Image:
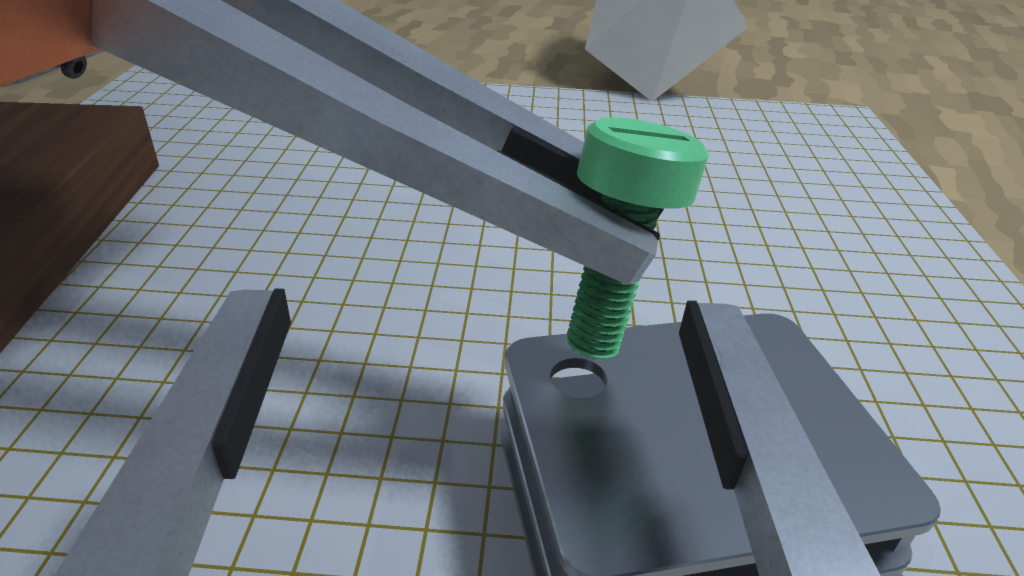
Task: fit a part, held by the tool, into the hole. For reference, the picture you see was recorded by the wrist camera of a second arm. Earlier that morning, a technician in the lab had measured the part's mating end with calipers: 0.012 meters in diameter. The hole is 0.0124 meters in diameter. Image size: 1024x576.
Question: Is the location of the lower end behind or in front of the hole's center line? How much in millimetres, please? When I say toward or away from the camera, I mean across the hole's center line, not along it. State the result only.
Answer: 2.8 mm behind

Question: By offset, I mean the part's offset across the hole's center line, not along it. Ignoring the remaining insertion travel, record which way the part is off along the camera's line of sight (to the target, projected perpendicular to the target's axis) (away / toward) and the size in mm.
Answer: Away, 2.8 mm

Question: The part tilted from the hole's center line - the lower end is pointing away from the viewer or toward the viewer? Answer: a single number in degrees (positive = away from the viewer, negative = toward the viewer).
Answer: -10

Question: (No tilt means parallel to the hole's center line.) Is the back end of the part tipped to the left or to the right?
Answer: right

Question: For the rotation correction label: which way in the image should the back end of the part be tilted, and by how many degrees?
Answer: Left, 6°

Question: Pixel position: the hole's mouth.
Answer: (578, 377)

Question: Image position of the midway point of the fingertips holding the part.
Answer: (652, 236)

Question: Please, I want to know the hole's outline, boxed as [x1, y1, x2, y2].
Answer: [550, 358, 607, 397]

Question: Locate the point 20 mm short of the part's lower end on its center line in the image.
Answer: (614, 261)

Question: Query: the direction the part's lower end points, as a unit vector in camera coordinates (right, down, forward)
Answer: [-0.18, 0.87, 0.45]

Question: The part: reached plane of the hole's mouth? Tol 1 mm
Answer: no

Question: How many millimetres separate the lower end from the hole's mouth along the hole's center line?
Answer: 7.3 mm

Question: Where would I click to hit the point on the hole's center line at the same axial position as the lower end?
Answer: (581, 352)

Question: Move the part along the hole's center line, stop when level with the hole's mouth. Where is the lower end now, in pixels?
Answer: (588, 369)
